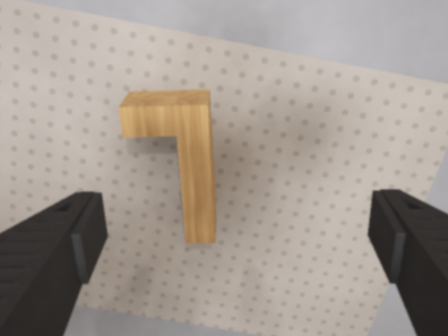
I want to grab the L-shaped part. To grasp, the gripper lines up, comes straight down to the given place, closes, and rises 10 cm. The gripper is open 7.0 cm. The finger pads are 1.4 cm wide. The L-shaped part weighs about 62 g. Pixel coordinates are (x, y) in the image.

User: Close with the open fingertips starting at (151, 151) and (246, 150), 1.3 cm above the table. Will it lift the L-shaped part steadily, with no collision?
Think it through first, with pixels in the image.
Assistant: Way in: clear.
The fingers overlap it by 1.8 cm from their tips.
Width at the pads: 2.1 cm
Once gripped, the pads press on it head-on.
Weight: about 62 g
Center of mass: (186, 154), 0.7 cm horizontally from the middle of where it's gripped
The pads can hold that.
Answer: Yes.
